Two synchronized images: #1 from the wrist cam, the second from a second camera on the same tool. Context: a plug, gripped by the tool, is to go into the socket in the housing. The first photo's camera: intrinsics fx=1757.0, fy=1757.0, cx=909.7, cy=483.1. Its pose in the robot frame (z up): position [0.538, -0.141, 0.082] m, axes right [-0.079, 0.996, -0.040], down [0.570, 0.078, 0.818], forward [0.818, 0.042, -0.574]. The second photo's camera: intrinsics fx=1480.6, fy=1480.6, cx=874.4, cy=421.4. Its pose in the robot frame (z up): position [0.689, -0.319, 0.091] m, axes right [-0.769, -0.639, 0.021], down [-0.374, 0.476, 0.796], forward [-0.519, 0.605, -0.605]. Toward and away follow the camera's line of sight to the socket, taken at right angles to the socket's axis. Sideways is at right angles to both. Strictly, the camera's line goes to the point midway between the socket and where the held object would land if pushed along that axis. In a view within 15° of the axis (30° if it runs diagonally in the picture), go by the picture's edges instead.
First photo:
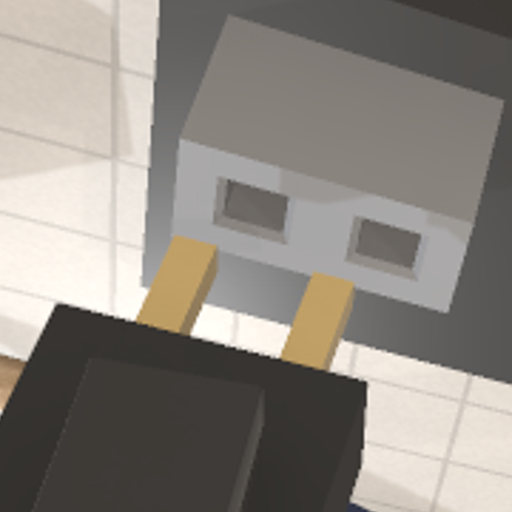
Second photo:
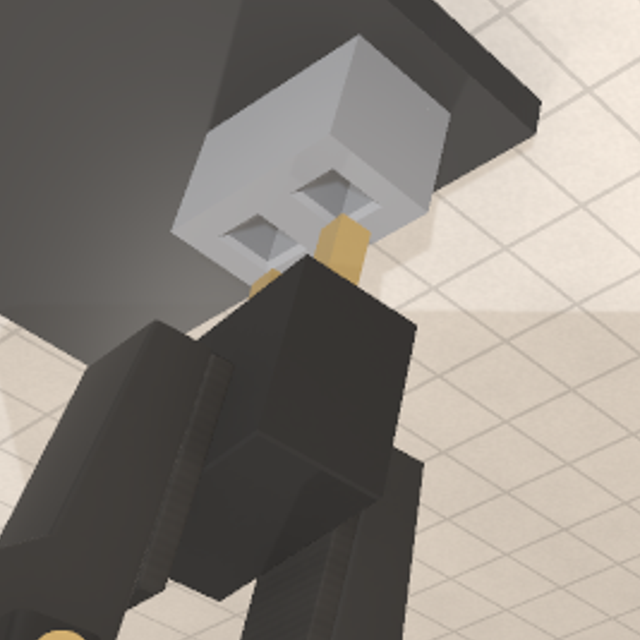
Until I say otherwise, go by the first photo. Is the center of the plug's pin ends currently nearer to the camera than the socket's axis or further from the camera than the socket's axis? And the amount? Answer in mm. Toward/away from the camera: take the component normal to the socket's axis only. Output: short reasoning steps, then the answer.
The first photo: tip at [265, 271], socket at [320, 230]
The second photo: tip at [311, 258], socket at [298, 222]
Let g be the gap along the axis, d the offset away from the first photo's camera, and s the offset to the right in the first photo
s ≈ -3.4 mm
In the first photo it looks 5.0 mm out along the axis: 0.77 g + 0.64 d + 0.01 s = 5.0
In the second photo it looks 3.3 mm out along the axis: 0.75 g - 0.38 d + 0.55 s = 3.3
Solving: g = 6.8 mm, d = -0.3 mm
So: Nearer, 0.3 mm

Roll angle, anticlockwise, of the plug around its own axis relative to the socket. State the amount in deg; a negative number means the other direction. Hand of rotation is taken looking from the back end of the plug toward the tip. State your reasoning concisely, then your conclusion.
Across its tip, its midline runs from [175, 247] to [353, 294]
Matched to the socket, that would run from [175, 242] to [353, 299]
So it's rolled about 5° anticlockwise
So: 5

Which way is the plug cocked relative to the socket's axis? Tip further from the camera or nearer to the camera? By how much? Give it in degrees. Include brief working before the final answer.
Tip at [265, 271]
10 mm back along its center line: [229, 357]
If it were straight, that would be at [236, 358]
The difference has a component of 2.2 px further from the camera
At about 6.68 px/mm, that's 2.2 / 6.68 = 0.3 mm
Its back end leans asin(0.3 / 10) = 2° that way, so its tip points nearer to the camera
So: Nearer, 2 degrees

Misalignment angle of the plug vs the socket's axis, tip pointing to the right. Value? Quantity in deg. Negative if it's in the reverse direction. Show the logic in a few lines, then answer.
Tip at [265, 271]
10 mm back along its center line: [229, 357]
If it were straight, that would be at [236, 358]
The difference has a component of 6.8 px to the left
At about 12.46 px/mm, that's 6.8 / 12.46 = 0.5 mm
Its back end leans asin(0.5 / 10) = 3° that way, so its tip points to the right
So: 3

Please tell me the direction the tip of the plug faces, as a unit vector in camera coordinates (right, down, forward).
[0.10, -0.82, 0.57]

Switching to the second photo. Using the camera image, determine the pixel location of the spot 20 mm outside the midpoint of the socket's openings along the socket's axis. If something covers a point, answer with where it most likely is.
[257, 361]

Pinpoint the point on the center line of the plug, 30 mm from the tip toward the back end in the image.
[249, 477]

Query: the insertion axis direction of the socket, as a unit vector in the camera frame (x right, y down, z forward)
[-0.02, -0.80, 0.60]

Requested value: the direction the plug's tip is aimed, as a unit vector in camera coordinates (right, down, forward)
[-0.05, -0.76, 0.65]

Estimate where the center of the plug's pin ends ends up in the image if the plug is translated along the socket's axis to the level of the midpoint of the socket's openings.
[324, 213]

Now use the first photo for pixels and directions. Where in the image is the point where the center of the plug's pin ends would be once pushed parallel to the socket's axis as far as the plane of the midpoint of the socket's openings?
[284, 215]
